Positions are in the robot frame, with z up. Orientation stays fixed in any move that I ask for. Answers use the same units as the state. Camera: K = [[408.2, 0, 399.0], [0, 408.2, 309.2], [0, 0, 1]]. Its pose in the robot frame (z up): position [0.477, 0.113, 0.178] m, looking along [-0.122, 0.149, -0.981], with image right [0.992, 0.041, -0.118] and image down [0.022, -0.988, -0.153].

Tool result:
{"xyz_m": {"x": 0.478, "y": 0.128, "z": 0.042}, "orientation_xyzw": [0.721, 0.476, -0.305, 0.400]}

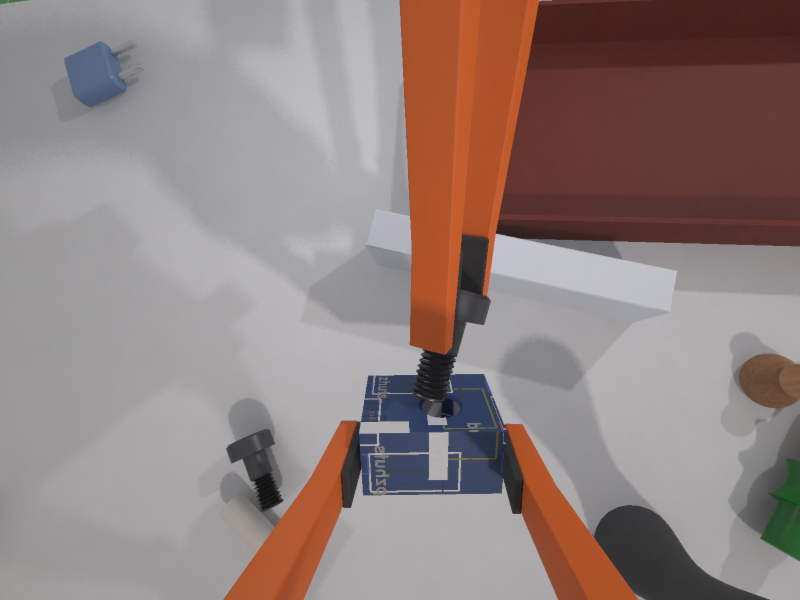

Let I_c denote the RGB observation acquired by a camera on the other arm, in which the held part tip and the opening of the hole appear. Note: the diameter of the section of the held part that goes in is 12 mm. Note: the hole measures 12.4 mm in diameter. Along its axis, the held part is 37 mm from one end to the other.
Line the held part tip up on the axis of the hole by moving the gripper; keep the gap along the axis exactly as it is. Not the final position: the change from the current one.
{"x": 0.004, "y": -0.001, "z": 0.001}
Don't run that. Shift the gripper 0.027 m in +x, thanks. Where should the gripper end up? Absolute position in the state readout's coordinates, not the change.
{"x": 0.505, "y": 0.128, "z": 0.042}
